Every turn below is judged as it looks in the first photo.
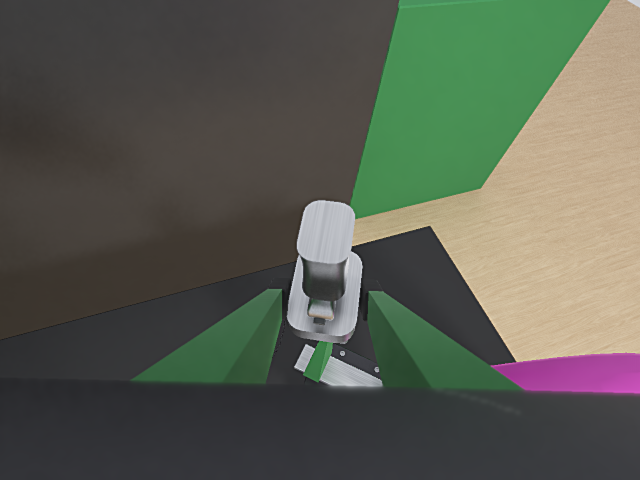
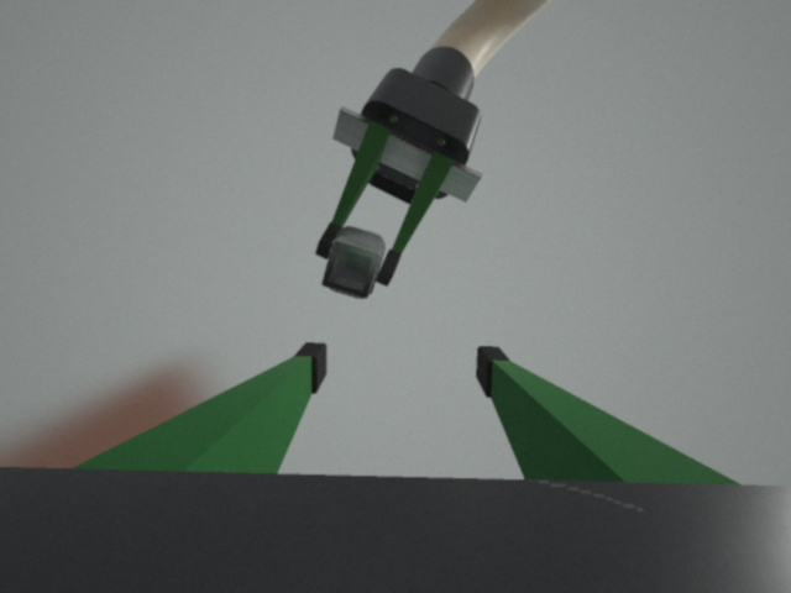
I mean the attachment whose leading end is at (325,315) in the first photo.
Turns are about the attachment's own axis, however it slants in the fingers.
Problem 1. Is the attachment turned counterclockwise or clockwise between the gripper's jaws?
Clockwise
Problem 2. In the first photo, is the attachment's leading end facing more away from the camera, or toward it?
Away
